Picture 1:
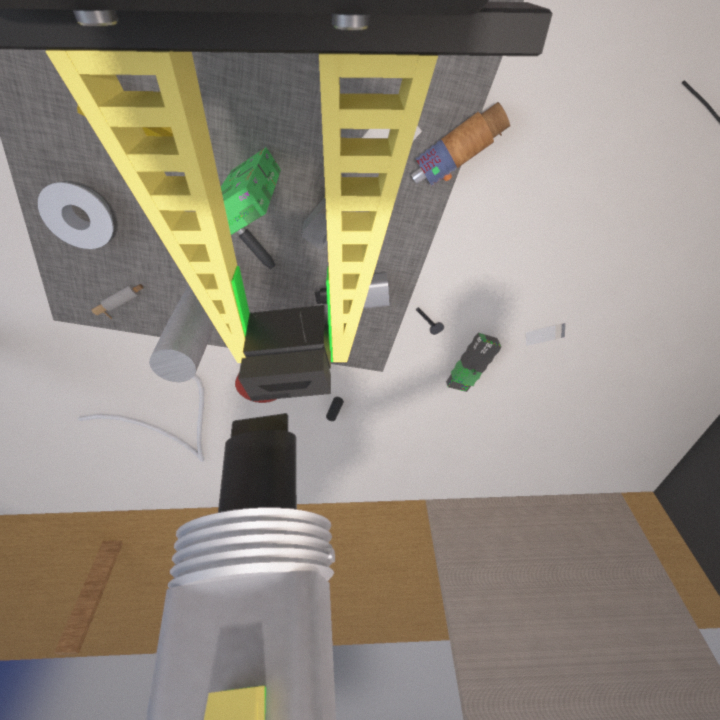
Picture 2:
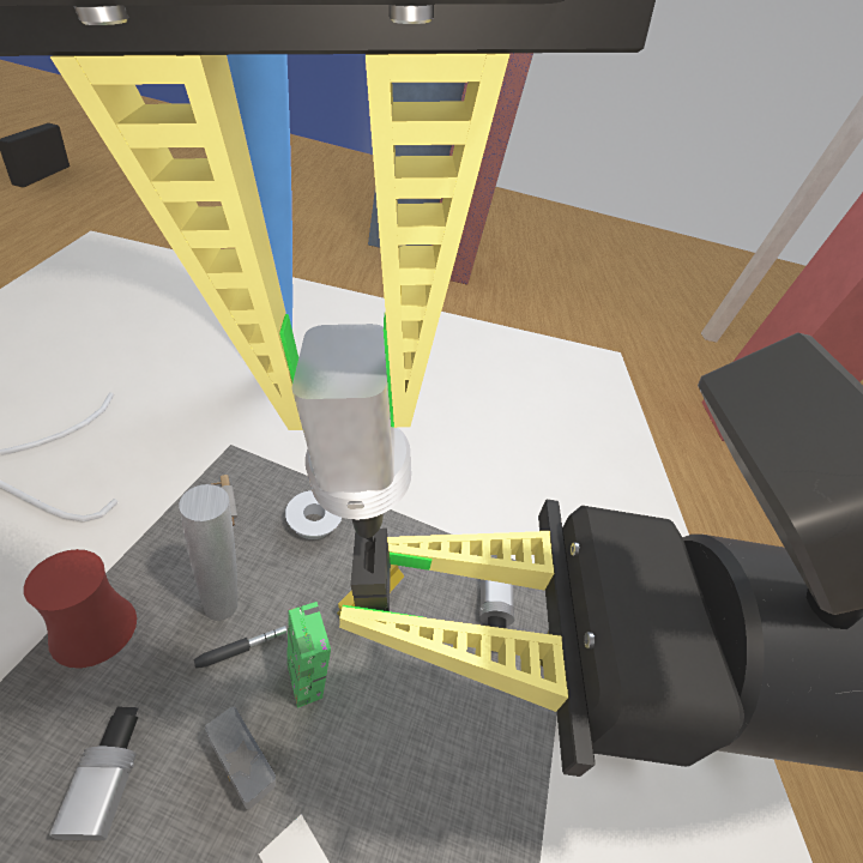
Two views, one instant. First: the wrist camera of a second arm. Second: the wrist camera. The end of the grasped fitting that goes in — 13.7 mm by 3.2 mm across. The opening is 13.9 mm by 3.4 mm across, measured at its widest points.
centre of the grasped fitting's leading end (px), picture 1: (261, 419)
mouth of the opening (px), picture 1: (286, 386)
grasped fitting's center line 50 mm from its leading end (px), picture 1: (248, 680)
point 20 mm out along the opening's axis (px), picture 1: (280, 460)
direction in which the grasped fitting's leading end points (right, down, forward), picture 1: [-0.10, -0.79, 0.60]
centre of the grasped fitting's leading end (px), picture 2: (369, 525)
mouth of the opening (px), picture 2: (369, 555)
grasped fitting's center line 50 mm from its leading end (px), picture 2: (351, 414)
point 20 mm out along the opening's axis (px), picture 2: (363, 517)
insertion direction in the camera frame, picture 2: [0.00, 0.74, 0.68]
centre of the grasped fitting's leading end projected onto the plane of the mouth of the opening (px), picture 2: (371, 541)
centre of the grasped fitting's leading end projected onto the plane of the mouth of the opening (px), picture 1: (265, 387)
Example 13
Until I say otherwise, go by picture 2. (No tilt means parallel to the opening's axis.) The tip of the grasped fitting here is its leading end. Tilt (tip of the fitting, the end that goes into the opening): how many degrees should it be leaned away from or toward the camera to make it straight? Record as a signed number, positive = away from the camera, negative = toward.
-3.4°
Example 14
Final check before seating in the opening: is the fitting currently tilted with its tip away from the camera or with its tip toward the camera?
It is tilted with its tip 3.4° away from the camera.
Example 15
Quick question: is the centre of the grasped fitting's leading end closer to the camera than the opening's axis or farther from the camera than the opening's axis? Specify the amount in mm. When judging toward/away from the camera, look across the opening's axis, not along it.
farther, 5.0 mm
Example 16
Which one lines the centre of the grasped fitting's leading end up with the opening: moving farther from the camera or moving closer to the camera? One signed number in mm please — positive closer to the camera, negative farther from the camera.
5.0
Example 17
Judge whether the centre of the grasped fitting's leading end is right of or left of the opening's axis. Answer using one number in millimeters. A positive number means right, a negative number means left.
1.4
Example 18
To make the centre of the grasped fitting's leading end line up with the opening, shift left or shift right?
left
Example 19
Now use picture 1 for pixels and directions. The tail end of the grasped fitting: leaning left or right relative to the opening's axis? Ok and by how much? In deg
right, 3.3°
